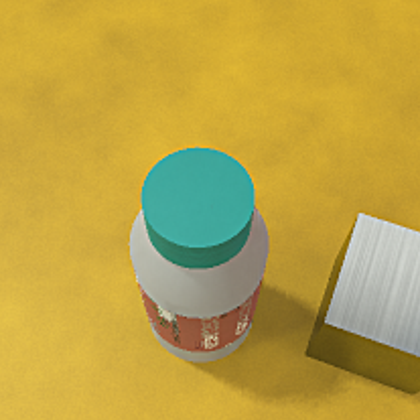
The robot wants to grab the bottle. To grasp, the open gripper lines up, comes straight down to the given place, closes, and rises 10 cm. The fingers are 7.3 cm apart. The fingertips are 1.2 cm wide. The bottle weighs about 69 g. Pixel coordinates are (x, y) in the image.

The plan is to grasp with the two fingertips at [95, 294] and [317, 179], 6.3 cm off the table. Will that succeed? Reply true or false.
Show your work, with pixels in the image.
Way in: clear.
The fingers overlap it by 2.6 cm from their tips.
Width at the pads: 3.8 cm
Once gripped, the pads press on it about 30° from head-on.
Weight: about 69 g
Center of mass: [199, 271], 0.0 cm horizontally from the middle of where it's gripped
The pads can hold that.
Answer: true
